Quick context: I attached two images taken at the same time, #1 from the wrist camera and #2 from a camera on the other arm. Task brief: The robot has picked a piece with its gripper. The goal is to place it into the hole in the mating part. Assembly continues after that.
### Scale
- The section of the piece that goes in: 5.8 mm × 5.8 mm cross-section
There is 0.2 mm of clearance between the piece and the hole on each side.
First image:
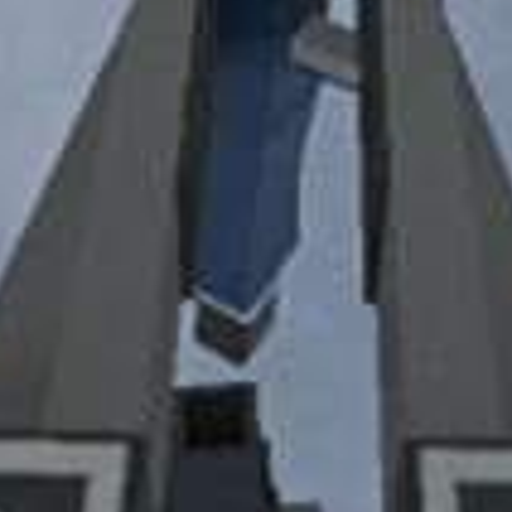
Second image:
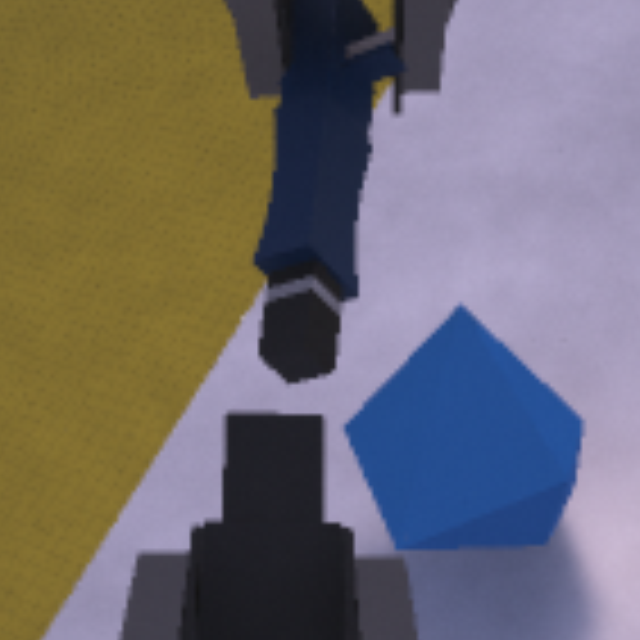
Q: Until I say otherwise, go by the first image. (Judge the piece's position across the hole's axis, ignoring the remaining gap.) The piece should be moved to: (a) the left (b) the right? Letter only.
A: a

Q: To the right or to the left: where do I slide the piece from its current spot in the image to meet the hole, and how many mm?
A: To the left, 2.0 mm

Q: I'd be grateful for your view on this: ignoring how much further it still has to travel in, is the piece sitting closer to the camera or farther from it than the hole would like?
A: farther

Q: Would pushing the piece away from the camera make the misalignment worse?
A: Yes

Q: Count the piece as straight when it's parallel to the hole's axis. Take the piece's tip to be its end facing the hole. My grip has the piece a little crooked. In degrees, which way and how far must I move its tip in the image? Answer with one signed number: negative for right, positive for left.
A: -5°

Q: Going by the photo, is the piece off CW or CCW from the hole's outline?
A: It's off 34° CW.

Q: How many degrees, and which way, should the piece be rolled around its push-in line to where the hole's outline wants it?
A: 34° counterclockwise.

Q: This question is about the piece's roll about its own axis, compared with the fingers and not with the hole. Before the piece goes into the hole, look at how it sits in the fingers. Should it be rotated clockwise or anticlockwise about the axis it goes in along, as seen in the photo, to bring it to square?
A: It should be rotated anticlockwise.

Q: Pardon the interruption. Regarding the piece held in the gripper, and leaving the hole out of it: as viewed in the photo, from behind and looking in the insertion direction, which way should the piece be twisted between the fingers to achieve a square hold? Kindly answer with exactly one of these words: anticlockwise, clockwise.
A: anticlockwise

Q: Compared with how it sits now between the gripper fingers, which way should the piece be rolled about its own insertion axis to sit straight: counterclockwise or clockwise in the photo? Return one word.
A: counterclockwise
